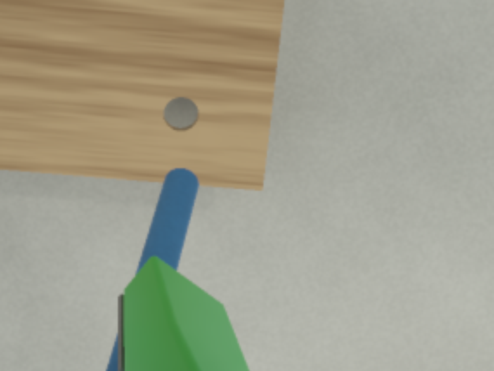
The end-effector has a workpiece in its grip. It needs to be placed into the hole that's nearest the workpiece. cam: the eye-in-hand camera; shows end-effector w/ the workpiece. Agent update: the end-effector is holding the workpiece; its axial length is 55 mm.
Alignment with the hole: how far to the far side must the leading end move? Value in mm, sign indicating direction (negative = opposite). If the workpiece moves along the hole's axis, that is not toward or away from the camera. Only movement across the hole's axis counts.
1.2
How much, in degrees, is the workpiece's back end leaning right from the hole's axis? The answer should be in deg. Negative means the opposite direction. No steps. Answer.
-11.8
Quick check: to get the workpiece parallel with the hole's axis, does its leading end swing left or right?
left
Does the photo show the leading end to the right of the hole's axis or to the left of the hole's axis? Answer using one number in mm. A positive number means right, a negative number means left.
-1.2
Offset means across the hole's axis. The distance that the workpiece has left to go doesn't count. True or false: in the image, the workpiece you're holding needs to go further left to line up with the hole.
False
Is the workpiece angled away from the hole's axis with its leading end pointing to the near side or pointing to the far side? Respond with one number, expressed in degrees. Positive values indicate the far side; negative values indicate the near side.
-10.5
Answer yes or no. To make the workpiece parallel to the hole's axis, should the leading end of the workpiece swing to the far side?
yes
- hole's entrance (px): [181, 114]
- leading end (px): [181, 183]
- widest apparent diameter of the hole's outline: 35 px
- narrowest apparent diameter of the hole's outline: 34 px
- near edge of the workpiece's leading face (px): [178, 167]
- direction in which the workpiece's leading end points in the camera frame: [0.18, -0.43, 0.88]
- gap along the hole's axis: 35.6 mm
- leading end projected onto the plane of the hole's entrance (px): [172, 107]
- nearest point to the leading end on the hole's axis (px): [191, 190]
